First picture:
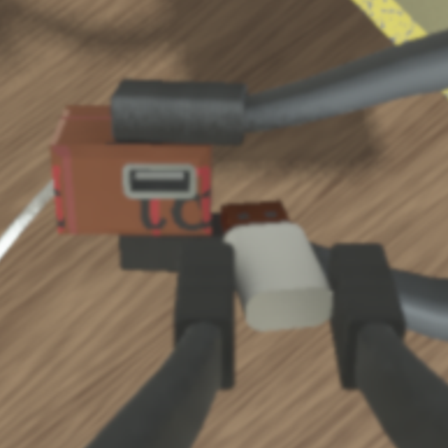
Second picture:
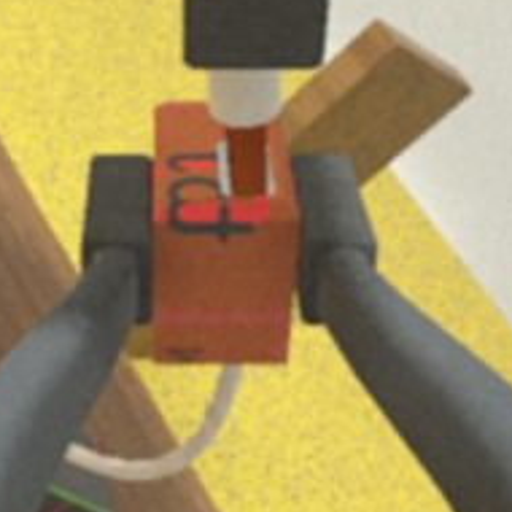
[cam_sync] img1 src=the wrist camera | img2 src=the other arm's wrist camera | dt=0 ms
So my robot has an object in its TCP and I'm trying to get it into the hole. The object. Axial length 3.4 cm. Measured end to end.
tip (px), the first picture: [251, 211]
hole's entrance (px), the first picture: [159, 181]
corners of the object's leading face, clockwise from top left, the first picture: [220, 203], [281, 199], [280, 219], [220, 224]
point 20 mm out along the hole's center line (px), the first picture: [153, 222]
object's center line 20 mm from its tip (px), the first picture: [272, 265]
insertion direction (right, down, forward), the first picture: [-0.03, -0.51, 0.86]
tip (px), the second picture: [246, 165]
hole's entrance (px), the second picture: [244, 168]
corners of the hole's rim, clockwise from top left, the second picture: [225, 146], [259, 146], [265, 192], [229, 192]
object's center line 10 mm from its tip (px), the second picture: [243, 100]
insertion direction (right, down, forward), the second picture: [0.00, 0.83, 0.55]
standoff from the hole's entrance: 11.6 mm
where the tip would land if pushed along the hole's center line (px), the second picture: [242, 243]
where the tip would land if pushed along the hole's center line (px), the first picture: [249, 188]

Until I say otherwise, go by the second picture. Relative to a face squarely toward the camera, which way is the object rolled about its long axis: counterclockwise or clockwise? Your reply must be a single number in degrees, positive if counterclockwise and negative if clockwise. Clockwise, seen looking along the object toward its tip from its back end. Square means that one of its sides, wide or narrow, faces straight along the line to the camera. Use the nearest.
2

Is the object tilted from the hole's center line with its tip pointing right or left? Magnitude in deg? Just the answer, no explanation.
4° right

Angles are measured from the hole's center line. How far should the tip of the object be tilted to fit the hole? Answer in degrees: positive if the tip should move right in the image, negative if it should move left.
-4°

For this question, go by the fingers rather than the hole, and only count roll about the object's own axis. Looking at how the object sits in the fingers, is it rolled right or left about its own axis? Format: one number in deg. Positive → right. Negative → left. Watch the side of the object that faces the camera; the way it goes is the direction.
0

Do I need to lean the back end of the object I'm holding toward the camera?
No.

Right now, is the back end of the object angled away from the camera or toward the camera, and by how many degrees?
Toward the camera, 10 degrees

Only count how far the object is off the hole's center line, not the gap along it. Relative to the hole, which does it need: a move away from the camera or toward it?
away

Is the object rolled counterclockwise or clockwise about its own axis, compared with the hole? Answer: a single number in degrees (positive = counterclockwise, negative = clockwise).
0

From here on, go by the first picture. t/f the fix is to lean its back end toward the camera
true

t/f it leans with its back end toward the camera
false
